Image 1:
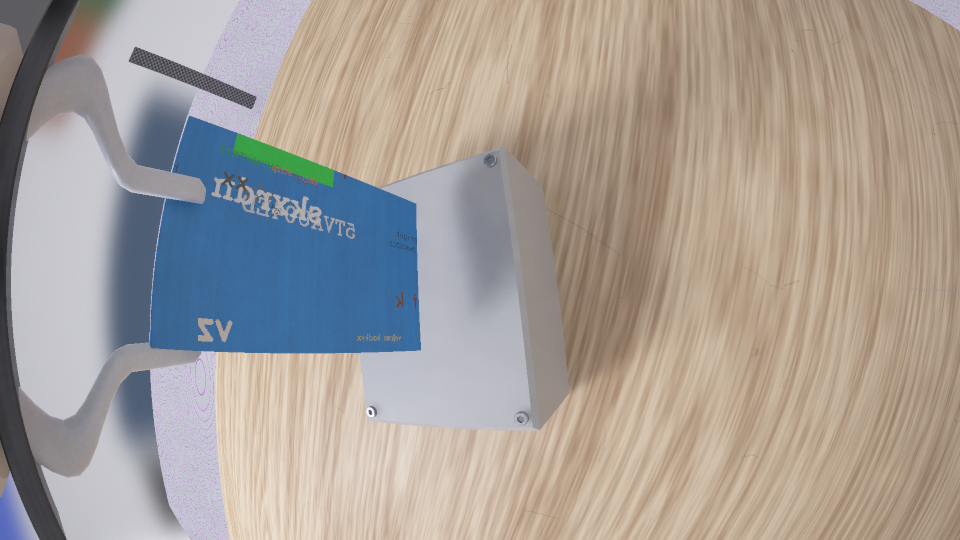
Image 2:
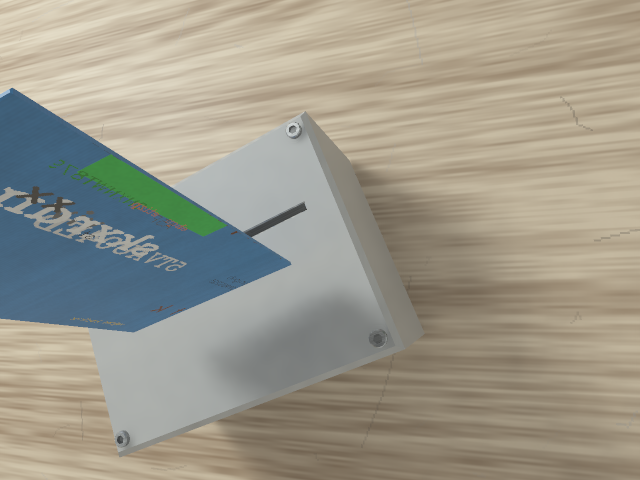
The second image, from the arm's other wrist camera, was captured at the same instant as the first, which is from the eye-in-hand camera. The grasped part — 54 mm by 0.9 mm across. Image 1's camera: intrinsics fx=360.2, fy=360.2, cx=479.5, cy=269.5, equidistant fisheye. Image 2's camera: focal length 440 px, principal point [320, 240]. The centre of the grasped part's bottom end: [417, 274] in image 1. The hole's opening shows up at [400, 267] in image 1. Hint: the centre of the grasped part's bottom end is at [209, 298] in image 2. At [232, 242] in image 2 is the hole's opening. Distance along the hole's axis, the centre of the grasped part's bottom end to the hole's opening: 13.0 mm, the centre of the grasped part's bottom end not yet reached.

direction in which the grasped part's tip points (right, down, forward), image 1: [0.53, 0.14, 0.83]
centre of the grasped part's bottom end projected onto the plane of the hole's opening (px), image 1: [436, 276]
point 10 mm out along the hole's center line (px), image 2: [215, 238]

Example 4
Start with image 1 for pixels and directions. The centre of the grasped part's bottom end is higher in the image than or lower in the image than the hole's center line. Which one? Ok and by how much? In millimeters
lower, 1.8 mm

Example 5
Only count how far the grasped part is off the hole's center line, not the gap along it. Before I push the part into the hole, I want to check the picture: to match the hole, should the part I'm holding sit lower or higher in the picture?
higher
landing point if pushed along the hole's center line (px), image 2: [232, 298]
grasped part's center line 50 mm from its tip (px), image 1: [292, 248]

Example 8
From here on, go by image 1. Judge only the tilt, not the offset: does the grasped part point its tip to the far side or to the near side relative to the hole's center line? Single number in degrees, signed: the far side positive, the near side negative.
-8

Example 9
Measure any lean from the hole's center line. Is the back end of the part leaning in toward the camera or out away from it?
away

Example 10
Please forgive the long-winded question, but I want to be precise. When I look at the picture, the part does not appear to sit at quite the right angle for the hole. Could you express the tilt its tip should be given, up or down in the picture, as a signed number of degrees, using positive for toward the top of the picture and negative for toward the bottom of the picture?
+3°

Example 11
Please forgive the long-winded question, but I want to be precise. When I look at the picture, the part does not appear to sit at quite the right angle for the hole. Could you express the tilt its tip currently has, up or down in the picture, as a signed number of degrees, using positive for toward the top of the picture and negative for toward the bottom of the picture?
-3°
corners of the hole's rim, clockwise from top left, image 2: [164, 272], [303, 202], [306, 209], [166, 278]

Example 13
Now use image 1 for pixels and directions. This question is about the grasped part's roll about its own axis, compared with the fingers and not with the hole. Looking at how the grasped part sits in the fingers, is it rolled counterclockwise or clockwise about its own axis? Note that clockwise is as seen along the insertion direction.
counterclockwise

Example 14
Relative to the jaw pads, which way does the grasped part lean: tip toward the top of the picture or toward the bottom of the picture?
down

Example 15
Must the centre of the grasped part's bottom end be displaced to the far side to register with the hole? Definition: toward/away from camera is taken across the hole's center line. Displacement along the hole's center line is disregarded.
yes

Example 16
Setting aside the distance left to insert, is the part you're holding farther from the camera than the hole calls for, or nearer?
Nearer

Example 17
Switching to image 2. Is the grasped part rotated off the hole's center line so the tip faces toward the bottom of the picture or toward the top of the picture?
down
